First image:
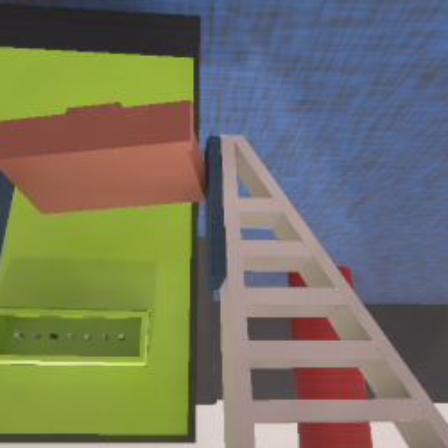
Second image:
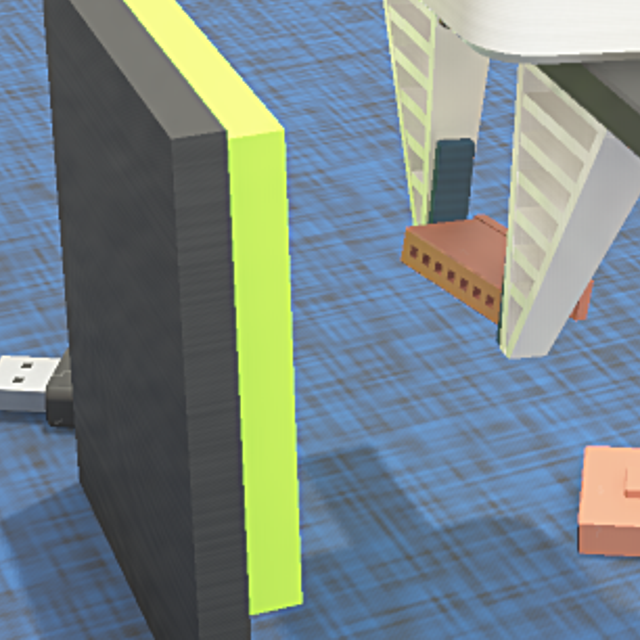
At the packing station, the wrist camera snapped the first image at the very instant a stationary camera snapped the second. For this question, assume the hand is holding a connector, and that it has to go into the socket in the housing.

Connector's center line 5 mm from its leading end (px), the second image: (478, 272)
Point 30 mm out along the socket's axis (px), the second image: (450, 135)

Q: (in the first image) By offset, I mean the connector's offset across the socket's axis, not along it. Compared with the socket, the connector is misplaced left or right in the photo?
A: Right

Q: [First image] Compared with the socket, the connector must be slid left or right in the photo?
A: Left
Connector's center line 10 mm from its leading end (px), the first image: (101, 154)

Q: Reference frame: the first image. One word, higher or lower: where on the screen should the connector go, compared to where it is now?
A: lower

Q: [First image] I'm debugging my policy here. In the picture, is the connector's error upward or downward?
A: Upward

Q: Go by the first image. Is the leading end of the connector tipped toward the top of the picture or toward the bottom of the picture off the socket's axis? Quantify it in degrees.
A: 11 degrees down

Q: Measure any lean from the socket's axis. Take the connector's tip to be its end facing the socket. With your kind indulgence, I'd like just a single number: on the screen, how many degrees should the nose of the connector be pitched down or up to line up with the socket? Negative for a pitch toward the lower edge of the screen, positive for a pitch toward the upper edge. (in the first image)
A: +11°
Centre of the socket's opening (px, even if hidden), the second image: (250, 168)
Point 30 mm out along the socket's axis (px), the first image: (34, 321)

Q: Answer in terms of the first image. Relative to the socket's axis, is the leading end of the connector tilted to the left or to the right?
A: Right

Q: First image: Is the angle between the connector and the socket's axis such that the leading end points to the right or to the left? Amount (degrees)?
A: 15 degrees right
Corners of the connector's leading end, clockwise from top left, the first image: (49, 181), (205, 167), (206, 202), (42, 215)
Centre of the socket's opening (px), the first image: (68, 335)

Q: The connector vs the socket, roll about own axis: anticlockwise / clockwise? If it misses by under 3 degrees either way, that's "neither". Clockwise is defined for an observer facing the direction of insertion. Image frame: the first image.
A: neither
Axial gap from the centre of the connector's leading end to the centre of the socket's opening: 26.3 mm
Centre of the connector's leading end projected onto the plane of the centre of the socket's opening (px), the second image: (275, 308)
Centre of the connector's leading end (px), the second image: (451, 276)
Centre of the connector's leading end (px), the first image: (124, 191)
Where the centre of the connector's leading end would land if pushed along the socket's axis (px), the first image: (129, 233)

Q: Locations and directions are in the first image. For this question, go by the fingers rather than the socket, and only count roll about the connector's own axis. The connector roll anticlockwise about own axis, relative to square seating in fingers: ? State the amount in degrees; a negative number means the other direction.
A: -2

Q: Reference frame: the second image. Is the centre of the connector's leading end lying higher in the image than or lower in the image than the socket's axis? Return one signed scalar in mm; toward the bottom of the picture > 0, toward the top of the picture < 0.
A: 19.9
